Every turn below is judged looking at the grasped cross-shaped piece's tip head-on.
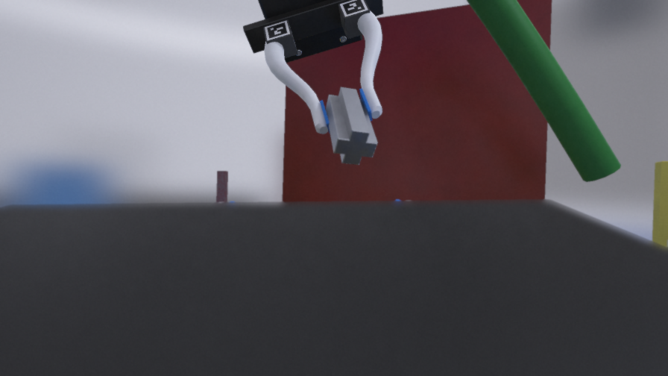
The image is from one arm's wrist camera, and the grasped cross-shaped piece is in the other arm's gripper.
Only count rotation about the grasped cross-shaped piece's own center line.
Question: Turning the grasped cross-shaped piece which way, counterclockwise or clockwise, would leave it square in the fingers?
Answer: counterclockwise

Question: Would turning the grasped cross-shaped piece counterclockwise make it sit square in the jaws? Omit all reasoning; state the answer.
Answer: yes
